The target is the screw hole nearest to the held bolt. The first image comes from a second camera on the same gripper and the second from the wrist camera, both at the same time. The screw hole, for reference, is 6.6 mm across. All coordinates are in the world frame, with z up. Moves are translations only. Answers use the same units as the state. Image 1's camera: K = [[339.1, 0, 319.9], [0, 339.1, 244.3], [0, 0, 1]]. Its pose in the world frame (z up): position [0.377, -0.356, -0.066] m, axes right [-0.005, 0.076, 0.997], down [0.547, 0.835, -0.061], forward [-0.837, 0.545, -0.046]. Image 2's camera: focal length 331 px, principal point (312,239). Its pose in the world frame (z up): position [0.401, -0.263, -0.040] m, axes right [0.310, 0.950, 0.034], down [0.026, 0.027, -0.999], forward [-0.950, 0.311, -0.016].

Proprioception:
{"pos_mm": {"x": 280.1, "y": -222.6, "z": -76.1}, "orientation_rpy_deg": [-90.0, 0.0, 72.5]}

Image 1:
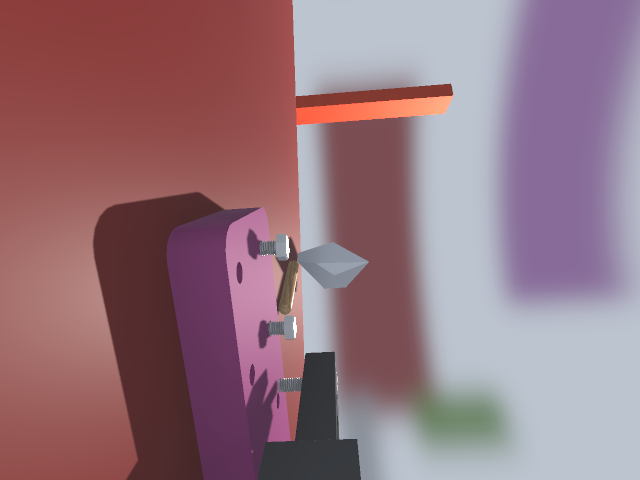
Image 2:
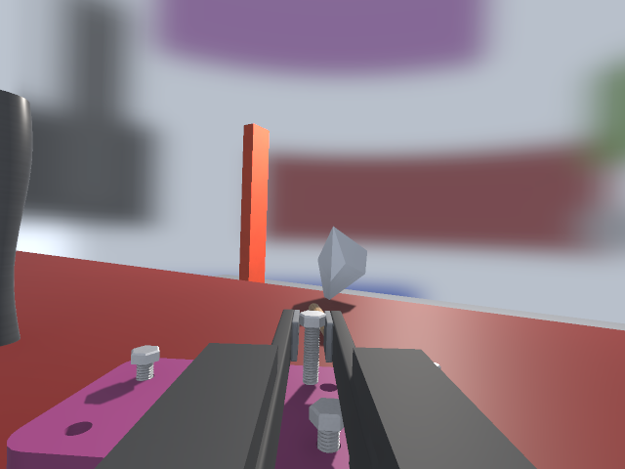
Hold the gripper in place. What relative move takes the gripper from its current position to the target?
{"x": 0.0, "y": 0.0, "z": 0.0}

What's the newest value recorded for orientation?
[-90.0, 0.0, 72.5]
